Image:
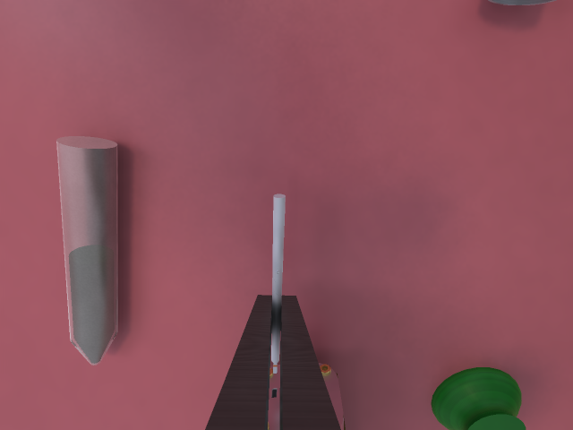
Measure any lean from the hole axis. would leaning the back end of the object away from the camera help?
no
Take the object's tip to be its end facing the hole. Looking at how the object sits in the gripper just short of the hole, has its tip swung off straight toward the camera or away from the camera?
Its tip has swung 2° toward the camera.
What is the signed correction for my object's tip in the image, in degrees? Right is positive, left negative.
8°
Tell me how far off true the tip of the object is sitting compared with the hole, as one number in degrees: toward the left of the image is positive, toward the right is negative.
8°
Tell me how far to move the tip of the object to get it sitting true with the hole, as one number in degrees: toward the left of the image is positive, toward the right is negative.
-8°
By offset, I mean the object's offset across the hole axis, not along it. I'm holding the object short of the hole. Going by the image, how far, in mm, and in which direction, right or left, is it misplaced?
1.8 mm, right
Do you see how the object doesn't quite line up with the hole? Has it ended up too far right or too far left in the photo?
It's ended up too far right.
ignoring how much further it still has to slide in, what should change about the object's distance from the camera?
make it closer
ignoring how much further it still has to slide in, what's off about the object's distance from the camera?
it's too far
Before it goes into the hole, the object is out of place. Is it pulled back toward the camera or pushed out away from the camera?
Pushed out
